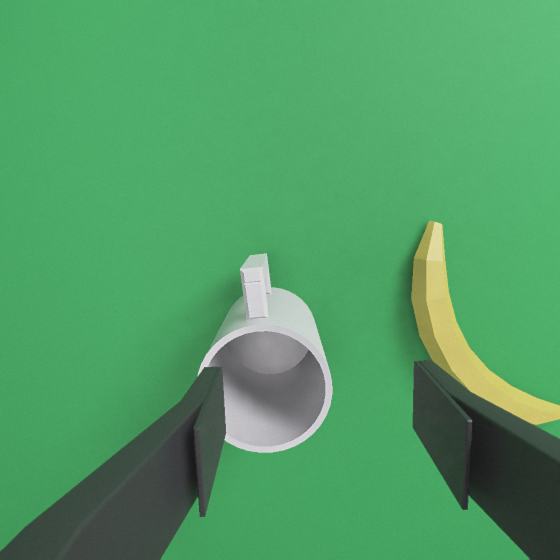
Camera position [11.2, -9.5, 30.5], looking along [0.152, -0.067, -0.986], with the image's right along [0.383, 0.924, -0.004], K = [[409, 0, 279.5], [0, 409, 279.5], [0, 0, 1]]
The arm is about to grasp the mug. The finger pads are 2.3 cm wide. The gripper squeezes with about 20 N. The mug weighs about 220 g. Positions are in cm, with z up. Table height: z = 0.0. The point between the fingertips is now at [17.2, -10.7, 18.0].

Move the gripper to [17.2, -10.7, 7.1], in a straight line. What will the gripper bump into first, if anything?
The mug

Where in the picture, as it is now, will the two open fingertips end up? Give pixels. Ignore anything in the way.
[250, 315] and [353, 311]

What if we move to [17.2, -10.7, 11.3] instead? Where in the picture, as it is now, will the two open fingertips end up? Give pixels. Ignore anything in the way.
[243, 337] and [368, 333]
